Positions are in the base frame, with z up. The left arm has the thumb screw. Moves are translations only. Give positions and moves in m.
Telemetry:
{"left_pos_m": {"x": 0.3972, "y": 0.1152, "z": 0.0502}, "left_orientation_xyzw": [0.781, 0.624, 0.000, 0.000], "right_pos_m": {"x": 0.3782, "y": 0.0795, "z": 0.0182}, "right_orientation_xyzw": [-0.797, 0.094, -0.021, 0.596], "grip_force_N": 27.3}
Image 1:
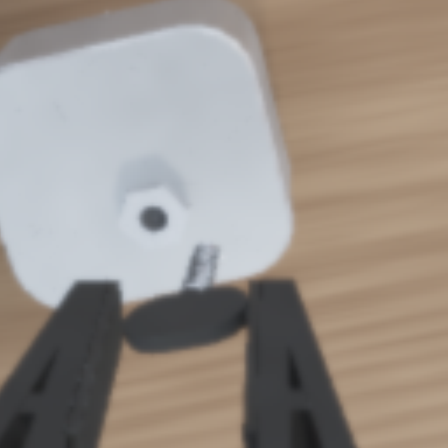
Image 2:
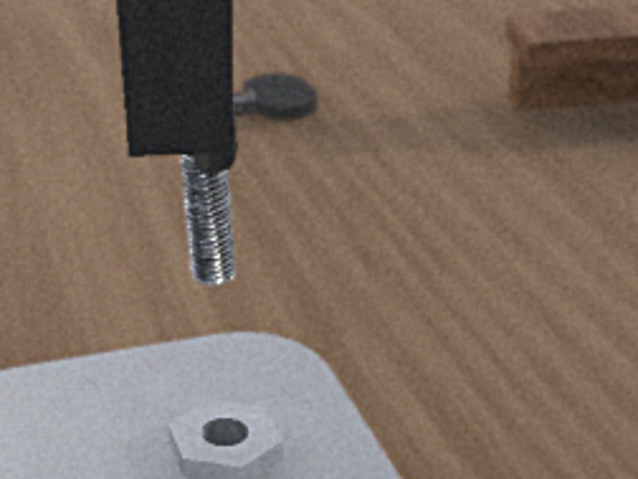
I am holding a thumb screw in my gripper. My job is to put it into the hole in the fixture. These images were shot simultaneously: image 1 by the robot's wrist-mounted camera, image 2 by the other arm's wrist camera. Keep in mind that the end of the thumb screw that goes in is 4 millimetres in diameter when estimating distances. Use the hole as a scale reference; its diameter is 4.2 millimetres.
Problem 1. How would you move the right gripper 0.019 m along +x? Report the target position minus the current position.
{"x": 0.0190, "y": 0.0000, "z": 0.0000}

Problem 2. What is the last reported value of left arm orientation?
[0.781, 0.624, 0.000, 0.000]
